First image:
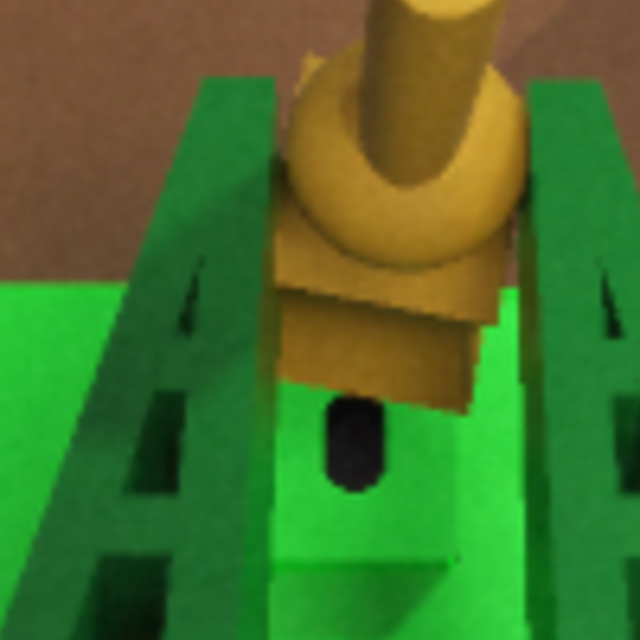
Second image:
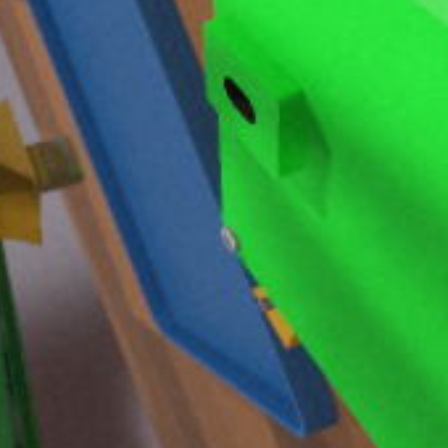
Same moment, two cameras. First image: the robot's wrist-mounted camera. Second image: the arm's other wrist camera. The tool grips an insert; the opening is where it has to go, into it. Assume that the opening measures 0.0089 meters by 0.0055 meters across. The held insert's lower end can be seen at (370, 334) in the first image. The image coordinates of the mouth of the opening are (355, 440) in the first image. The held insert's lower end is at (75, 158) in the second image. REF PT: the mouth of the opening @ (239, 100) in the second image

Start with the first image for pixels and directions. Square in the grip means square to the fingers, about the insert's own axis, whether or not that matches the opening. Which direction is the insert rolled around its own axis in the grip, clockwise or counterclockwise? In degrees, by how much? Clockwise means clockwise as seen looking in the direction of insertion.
clockwise, 9 degrees
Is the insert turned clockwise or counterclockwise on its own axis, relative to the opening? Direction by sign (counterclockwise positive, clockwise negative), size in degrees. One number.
-9
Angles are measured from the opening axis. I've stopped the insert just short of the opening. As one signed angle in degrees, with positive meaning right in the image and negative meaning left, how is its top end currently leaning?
6°
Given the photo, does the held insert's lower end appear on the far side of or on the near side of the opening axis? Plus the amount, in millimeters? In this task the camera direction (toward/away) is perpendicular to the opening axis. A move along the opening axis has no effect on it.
near side, 0.2 mm
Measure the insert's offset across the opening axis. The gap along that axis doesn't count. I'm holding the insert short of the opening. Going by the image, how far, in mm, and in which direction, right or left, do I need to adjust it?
1.5 mm, left
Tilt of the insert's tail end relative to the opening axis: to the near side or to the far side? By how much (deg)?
far side, 5 degrees
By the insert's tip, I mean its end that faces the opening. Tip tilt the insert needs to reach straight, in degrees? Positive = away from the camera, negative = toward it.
+5°
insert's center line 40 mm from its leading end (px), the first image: (430, 29)
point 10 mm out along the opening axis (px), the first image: (353, 402)
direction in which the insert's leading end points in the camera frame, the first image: [-0.11, 0.46, 0.88]
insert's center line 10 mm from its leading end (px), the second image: (9, 175)
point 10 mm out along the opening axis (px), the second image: (177, 124)
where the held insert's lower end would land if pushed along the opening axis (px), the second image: (239, 93)
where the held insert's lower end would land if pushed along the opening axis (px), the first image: (373, 442)
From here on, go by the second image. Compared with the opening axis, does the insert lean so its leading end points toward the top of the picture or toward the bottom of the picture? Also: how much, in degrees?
down, 8 degrees
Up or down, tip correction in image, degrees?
Up 8°
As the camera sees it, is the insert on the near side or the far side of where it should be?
the near side
